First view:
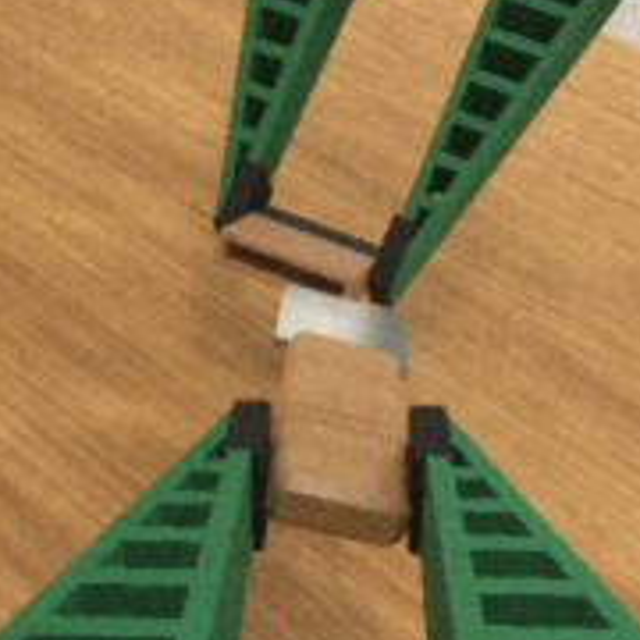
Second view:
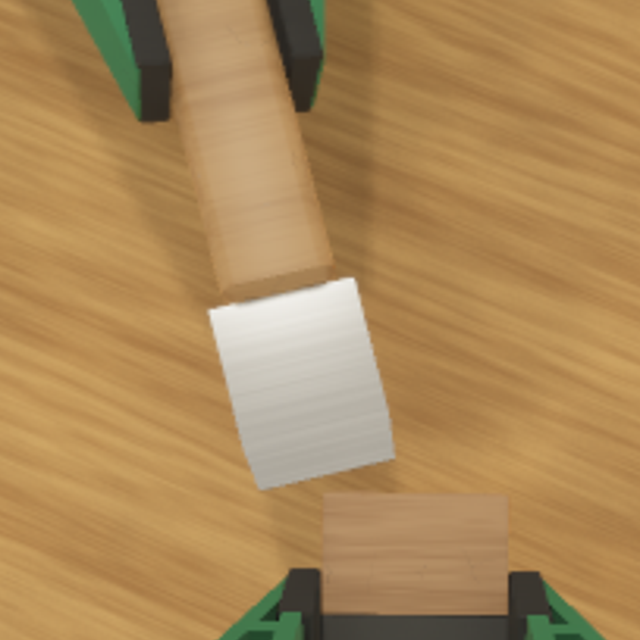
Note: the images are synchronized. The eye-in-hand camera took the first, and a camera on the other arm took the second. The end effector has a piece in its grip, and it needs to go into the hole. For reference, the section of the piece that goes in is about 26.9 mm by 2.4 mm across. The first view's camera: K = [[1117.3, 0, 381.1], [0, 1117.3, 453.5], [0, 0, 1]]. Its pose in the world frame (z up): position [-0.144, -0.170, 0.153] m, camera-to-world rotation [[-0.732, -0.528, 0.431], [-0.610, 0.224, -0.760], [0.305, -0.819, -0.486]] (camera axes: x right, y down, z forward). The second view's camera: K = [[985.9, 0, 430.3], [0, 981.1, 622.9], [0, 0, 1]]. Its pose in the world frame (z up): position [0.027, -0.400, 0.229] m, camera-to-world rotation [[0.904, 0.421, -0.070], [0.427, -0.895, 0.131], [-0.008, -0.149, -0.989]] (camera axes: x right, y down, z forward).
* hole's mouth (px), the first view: x=282, y=270
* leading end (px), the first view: x=343, y=301
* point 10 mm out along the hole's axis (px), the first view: x=268, y=280
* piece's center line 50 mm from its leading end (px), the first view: x=340, y=390
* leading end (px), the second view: x=327, y=475
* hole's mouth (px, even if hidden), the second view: x=415, y=497
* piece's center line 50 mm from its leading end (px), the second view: x=261, y=216
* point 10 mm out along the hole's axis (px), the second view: x=416, y=442
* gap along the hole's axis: 3.9 mm
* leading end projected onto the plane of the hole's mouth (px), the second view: x=327, y=496
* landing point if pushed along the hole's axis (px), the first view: x=347, y=297
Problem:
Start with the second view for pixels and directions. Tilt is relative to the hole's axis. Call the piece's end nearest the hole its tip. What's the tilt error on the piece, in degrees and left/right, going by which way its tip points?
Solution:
15° right
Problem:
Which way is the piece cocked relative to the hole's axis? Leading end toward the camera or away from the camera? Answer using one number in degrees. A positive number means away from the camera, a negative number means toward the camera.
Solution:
-1
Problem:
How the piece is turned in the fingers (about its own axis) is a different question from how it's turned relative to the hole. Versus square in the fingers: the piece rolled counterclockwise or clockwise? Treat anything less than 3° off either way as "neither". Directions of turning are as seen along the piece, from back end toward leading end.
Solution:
clockwise
